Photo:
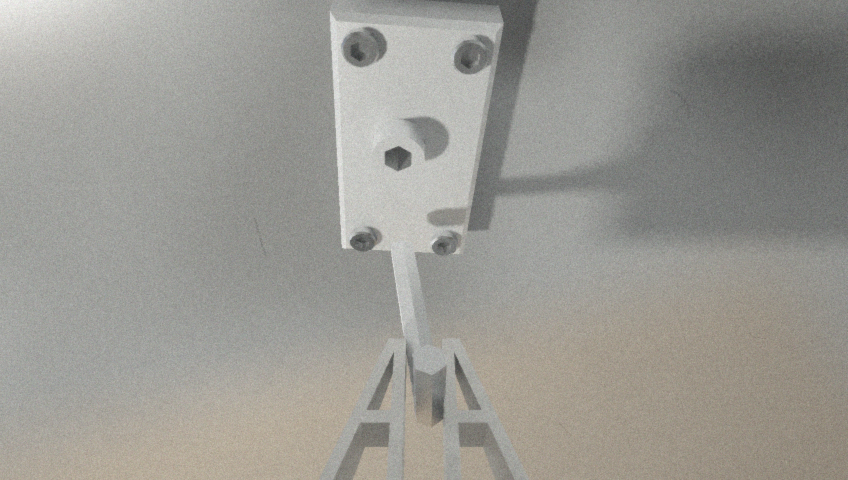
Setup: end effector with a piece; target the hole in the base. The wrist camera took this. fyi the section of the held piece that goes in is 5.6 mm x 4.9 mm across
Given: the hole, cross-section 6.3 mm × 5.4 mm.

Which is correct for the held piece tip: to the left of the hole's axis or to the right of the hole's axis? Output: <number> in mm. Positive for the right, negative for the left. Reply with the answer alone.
1.7

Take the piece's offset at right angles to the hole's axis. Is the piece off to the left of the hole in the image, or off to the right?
It's off to the right.

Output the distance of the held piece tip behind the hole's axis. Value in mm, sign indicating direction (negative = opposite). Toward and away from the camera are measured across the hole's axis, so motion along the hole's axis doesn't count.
22.0

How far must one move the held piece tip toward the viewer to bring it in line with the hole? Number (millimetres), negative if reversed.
22.0

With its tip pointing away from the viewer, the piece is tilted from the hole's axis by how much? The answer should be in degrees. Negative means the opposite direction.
1

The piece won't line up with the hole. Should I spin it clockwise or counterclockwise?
Spin it 4° clockwise.

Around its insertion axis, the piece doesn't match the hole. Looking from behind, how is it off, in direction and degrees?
Counter-clockwise by 4°

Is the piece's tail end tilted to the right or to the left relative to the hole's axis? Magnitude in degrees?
right, 9 degrees

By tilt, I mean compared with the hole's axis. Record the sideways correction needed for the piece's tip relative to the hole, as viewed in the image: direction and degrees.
Right, 9°
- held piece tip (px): [401, 247]
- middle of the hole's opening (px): [398, 158]
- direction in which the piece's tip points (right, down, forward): [-0.15, -0.68, 0.72]
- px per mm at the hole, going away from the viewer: 4.1
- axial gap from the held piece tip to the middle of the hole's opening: 3.0 mm
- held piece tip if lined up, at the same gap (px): [397, 167]
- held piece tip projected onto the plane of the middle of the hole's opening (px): [402, 238]
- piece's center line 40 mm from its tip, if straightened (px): [394, 412]
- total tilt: 9 degrees
